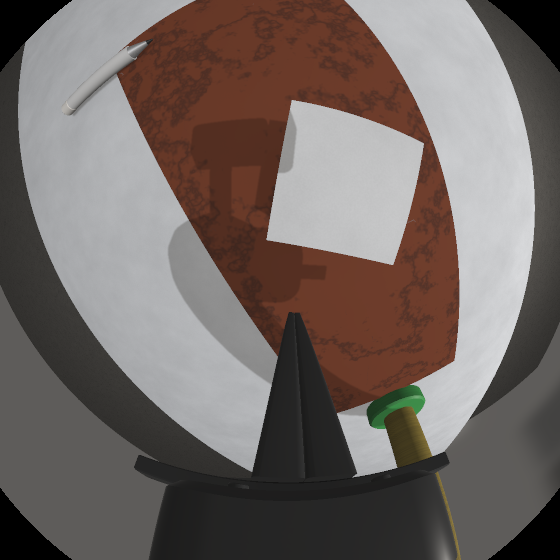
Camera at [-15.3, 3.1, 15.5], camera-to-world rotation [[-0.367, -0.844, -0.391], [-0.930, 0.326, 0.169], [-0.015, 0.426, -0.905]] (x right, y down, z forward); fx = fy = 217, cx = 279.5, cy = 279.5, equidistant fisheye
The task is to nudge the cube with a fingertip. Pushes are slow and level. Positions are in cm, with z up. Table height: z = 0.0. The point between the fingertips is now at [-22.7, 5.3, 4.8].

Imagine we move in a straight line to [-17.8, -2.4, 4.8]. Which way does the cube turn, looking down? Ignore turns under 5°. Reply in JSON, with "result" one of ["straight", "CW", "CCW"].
{"result": "CCW"}

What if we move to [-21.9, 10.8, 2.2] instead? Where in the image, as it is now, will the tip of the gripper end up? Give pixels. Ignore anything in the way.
[219, 312]

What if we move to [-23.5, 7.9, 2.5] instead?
[262, 321]

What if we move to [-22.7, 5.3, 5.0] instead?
[293, 322]

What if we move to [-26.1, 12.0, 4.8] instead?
[226, 376]

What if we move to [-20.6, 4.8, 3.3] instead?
[288, 277]

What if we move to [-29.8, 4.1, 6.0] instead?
[339, 394]

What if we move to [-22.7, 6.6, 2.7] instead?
[274, 309]

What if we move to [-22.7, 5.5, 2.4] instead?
[289, 301]
